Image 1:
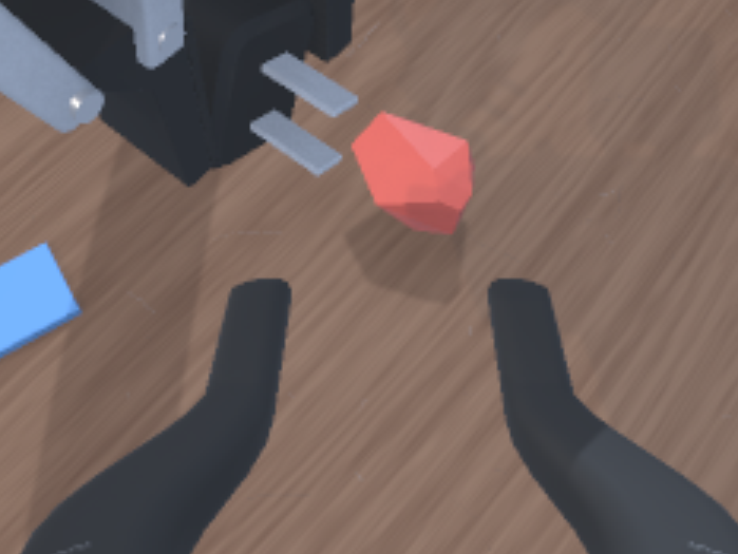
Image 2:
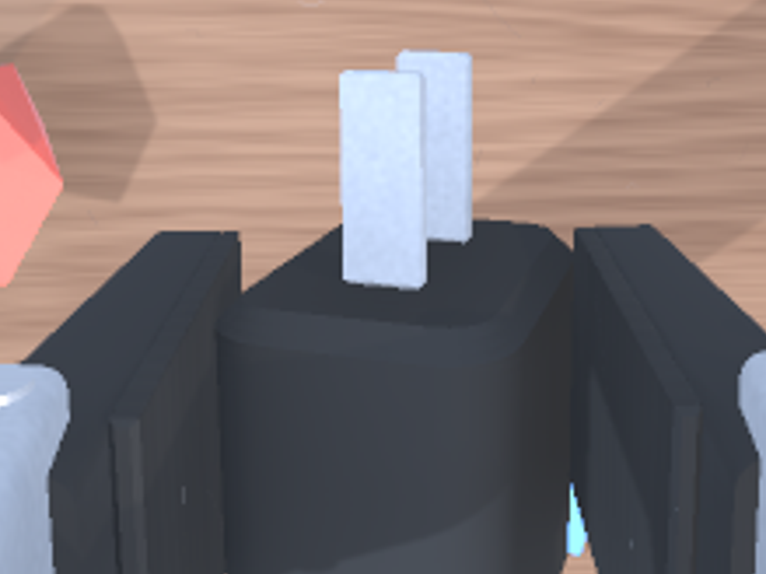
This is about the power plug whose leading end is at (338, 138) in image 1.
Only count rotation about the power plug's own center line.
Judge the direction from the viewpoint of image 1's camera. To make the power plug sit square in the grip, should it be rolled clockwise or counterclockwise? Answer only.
Counterclockwise
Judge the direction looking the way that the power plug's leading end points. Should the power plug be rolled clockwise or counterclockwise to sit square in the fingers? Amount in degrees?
19.1° clockwise
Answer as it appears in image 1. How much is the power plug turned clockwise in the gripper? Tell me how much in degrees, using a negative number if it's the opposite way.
+19.1
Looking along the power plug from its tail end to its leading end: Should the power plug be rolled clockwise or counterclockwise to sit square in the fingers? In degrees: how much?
19.1° clockwise
